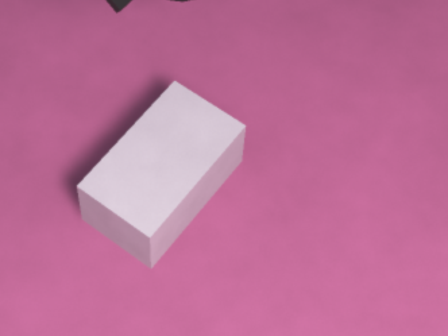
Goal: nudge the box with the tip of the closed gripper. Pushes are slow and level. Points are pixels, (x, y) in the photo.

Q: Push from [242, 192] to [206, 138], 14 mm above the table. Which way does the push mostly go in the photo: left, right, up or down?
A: up

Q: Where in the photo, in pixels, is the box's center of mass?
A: [163, 173]

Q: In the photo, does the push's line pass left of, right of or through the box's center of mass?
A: Right of it

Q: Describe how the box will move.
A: It slides, and turns counterclockwise by about 25° (seen from above).
